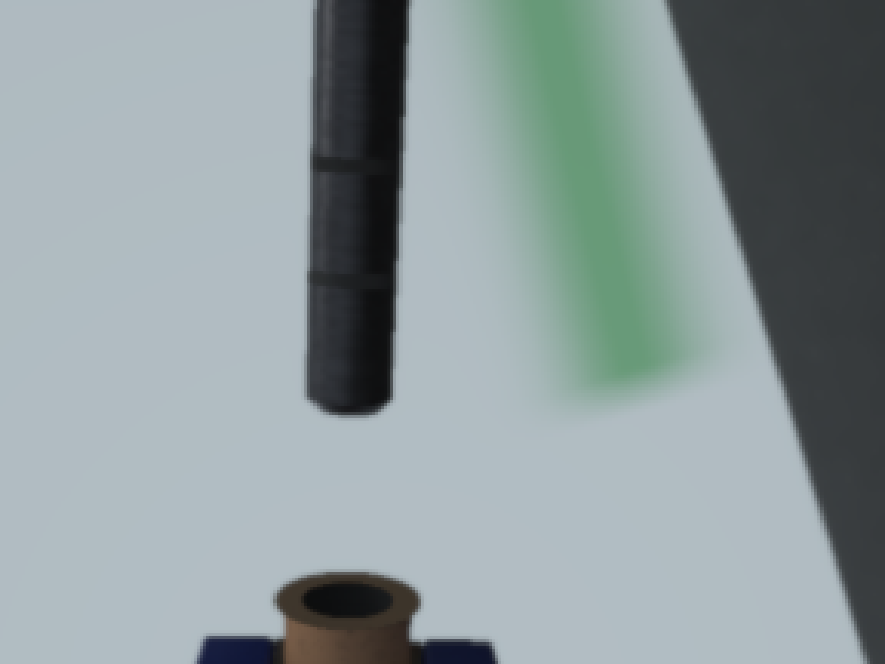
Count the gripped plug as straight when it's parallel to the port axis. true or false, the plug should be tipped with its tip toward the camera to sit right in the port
false

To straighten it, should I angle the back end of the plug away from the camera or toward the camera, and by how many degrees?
Toward the camera, 6 degrees
